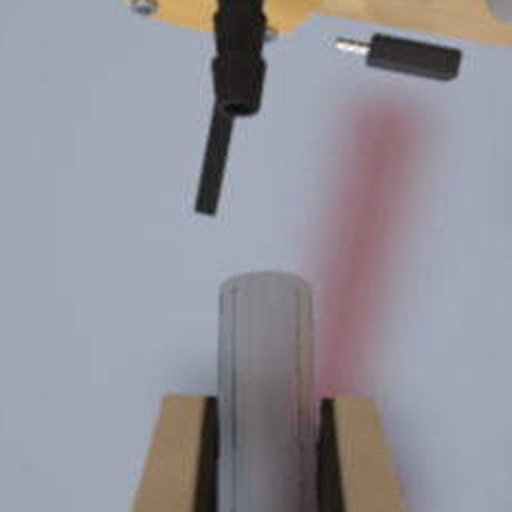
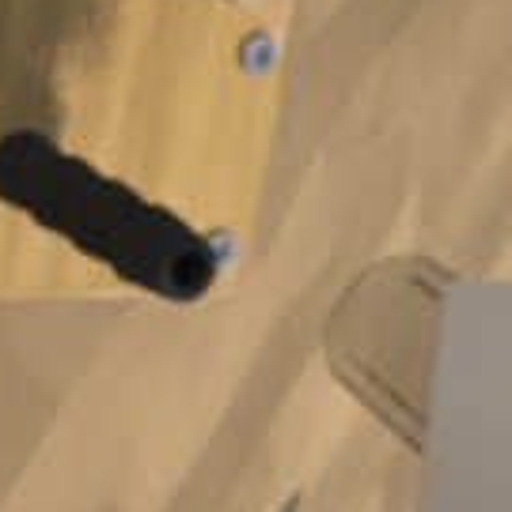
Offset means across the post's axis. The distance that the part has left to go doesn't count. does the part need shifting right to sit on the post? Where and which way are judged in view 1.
no
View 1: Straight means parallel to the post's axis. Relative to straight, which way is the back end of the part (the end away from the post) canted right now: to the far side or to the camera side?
Camera side
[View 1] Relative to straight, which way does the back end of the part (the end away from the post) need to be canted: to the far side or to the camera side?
Far side
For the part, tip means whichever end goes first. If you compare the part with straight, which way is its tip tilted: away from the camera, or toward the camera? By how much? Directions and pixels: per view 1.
Away from the camera, 10 degrees
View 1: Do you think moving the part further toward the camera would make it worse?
No
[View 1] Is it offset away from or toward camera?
Away
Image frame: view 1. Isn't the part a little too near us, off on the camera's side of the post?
No
